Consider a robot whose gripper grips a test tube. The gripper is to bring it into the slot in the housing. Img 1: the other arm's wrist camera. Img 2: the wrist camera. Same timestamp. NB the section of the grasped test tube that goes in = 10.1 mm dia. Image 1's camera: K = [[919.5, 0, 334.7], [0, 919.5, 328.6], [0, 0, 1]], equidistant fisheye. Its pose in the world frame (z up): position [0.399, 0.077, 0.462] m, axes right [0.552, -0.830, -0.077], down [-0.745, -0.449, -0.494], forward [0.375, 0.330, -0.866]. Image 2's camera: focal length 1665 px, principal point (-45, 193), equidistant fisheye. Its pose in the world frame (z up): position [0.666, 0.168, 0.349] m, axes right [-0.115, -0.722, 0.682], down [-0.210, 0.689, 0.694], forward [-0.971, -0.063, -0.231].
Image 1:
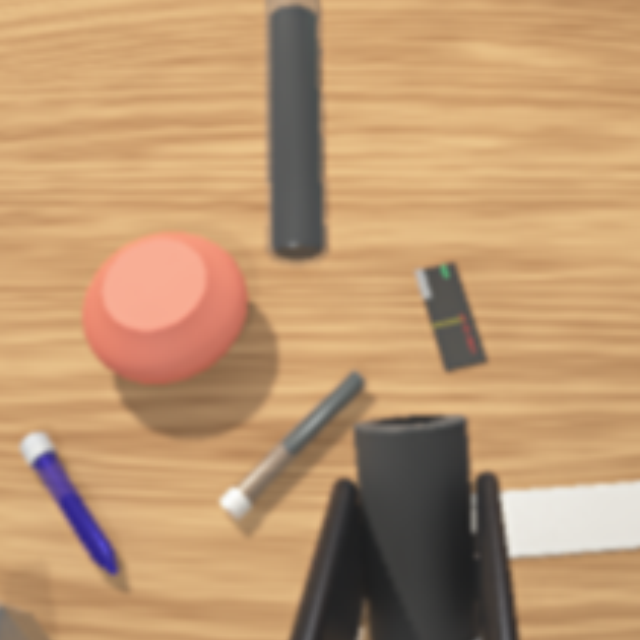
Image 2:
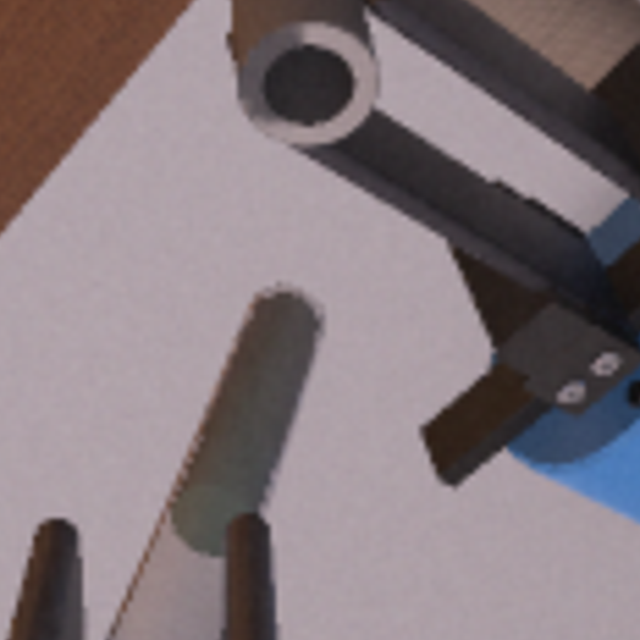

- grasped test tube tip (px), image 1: (298, 256)
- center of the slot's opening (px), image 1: (409, 420)
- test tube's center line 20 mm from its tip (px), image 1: (295, 146)
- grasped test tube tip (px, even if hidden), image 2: (287, 318)
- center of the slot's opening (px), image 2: (308, 86)
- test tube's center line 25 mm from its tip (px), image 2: (251, 416)
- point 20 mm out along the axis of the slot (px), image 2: (320, 167)
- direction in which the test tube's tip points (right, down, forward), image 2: [0.33, -0.37, 0.87]
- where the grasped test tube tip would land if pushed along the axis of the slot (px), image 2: (276, 191)
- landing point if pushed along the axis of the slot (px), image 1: (312, 432)
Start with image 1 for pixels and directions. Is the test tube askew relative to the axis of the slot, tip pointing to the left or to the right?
left
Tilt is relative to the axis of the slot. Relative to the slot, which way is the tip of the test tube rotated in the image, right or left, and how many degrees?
Left, 2 degrees
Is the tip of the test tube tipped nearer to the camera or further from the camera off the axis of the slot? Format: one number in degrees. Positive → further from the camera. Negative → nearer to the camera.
-17
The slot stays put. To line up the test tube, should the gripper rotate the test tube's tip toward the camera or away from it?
Rotate the tip 17° away from the camera.
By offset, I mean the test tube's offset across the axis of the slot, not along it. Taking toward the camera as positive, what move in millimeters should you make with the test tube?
-6.2 mm
